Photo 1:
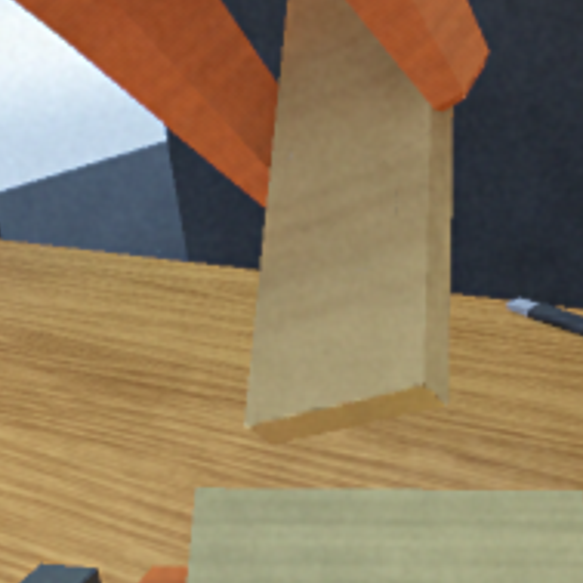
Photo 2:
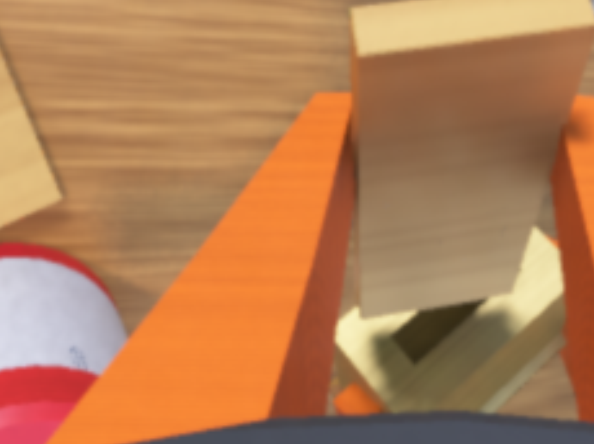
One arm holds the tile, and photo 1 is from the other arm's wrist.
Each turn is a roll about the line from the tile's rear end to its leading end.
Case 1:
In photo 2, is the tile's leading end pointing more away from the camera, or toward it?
Away
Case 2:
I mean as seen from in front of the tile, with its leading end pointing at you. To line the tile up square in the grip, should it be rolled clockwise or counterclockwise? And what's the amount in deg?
12 degrees counterclockwise
